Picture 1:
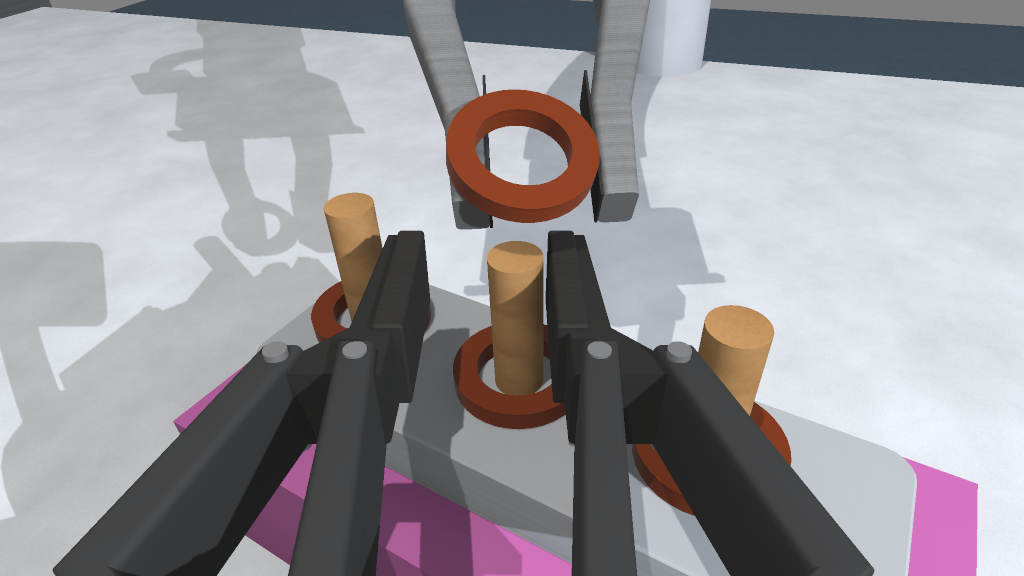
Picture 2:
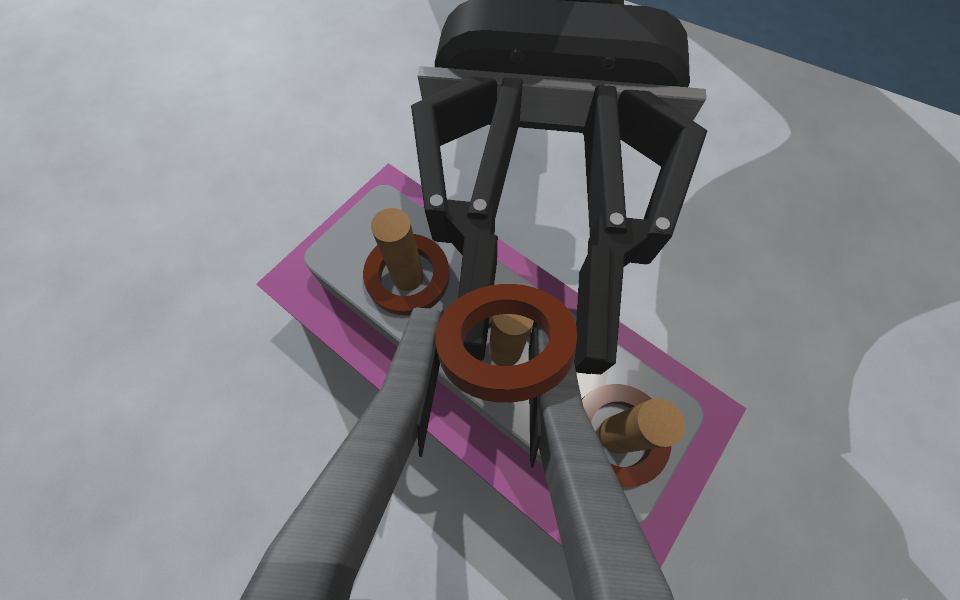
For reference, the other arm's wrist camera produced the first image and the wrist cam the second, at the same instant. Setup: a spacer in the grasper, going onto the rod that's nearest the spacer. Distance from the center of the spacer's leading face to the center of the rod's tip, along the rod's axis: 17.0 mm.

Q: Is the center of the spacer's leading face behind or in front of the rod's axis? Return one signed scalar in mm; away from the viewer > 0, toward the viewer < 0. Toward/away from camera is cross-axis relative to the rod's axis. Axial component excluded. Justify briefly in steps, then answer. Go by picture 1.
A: Picture 1: leading end at (520, 161), rod at (515, 256)
Picture 2: leading end at (506, 344), rod at (513, 314)
Let g be the gap along the axis, d the offset away from picture 1's camera, and s the offset to the right in picture 1
s ≈ 2.1 mm
In picture 1 it looks 22.7 mm out along the axis: 0.82 g + 0.57 d = 22.7
In picture 2 it looks -8.3 mm out along the axis: 0.36 g - 0.93 d - 0.12 s = -8.3
Solving: g = 17.1 mm, d = 15.3 mm
So: 15.3
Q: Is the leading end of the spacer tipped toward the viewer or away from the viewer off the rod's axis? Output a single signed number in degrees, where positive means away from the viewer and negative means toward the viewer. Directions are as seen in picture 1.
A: 24
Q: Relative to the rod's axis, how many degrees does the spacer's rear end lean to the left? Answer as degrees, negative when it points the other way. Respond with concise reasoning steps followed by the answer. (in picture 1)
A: Leading end at (520, 161)
10 mm back along its center line: (526, 132)
If it were straight, that would be at (519, 122)
The difference has a component of 6.3 px to the right
At about 4.38 px/mm, that's 6.3 / 4.38 = 1.4 mm
Its rear end leans asin(1.4 / 10) = 8° that way, so its leading end points to the left
So: -8
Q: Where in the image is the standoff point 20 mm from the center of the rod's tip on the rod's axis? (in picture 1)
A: (512, 181)
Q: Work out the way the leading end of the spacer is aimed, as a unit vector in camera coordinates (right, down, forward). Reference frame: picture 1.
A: [-0.12, 0.48, 0.87]
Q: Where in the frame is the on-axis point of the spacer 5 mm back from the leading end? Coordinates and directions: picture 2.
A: (505, 332)
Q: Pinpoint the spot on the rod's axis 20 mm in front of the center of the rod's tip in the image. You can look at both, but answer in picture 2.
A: (520, 288)
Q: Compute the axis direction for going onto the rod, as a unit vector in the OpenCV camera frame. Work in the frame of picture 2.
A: [-0.01, 0.38, 0.93]
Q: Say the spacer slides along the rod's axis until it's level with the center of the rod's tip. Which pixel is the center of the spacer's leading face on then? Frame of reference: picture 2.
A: (502, 360)
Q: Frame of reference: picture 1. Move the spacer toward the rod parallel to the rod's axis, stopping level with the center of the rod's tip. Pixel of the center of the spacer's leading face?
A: (522, 222)
